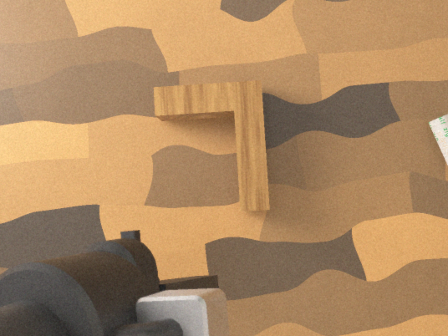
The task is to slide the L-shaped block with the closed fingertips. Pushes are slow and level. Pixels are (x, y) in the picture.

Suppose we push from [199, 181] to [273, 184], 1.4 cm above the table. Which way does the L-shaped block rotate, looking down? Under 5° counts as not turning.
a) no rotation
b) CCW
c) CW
b
